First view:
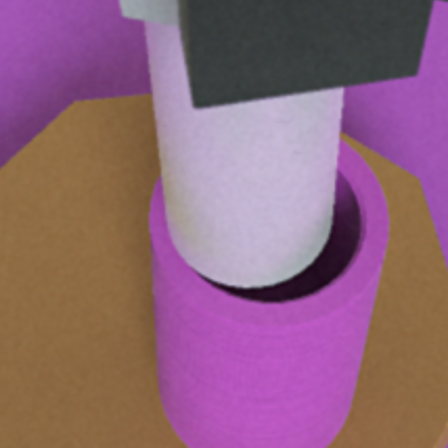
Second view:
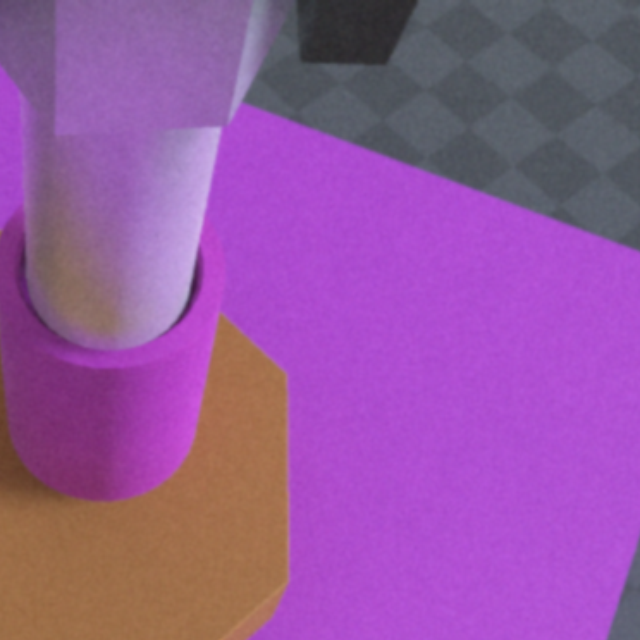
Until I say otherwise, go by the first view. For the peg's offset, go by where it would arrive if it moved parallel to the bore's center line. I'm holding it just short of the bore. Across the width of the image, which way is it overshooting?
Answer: To the left.
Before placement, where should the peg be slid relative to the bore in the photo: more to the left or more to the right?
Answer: It should be slid more to the right.
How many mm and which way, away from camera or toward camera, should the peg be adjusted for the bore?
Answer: 0.7 mm away from the camera.
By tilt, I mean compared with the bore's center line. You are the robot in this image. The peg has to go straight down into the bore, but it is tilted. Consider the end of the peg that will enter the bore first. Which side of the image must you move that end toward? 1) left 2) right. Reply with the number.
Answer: 1
